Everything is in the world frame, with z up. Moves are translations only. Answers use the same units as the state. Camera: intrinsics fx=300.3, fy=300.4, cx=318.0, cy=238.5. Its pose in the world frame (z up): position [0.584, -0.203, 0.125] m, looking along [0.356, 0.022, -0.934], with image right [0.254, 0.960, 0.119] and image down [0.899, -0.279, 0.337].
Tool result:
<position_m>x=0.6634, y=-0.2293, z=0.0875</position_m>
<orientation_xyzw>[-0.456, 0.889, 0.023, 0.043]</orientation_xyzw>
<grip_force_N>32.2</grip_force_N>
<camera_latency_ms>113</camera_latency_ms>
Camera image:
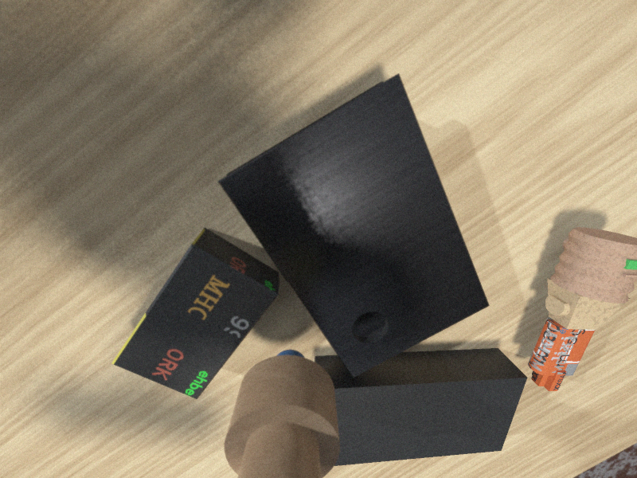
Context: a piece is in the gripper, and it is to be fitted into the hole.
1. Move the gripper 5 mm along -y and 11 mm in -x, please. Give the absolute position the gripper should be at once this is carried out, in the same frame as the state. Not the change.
x=0.6524, y=-0.2343, z=0.0875
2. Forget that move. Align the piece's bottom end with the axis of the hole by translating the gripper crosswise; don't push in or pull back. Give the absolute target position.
x=0.6593, y=-0.1950, z=0.0875
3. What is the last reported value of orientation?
[-0.456, 0.889, 0.023, 0.043]
